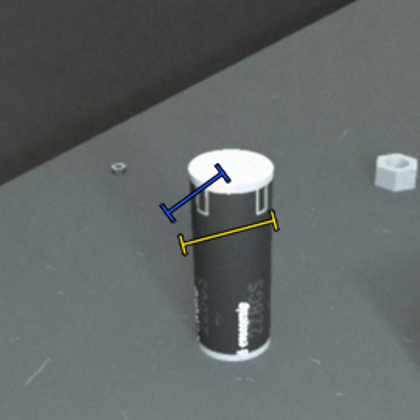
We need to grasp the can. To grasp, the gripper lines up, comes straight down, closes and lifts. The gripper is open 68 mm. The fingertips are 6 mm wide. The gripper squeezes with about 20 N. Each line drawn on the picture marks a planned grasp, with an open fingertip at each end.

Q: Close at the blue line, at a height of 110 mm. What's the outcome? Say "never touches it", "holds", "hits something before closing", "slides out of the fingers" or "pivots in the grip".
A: slides out of the fingers
